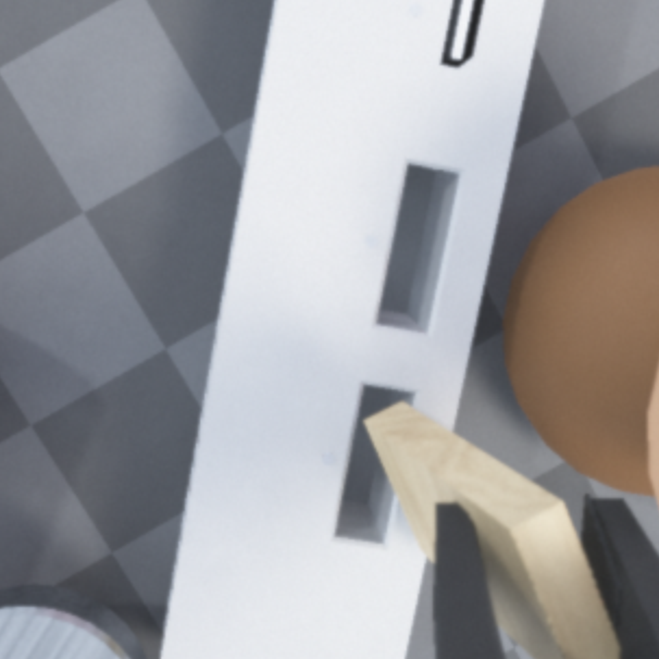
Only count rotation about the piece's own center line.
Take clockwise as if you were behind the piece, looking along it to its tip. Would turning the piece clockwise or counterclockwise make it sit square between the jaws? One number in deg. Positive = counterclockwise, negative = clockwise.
-22.3
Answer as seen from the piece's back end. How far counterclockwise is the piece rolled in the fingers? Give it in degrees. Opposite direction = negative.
22.3
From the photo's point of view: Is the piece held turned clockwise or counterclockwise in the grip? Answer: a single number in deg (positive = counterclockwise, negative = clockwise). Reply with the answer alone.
22.3
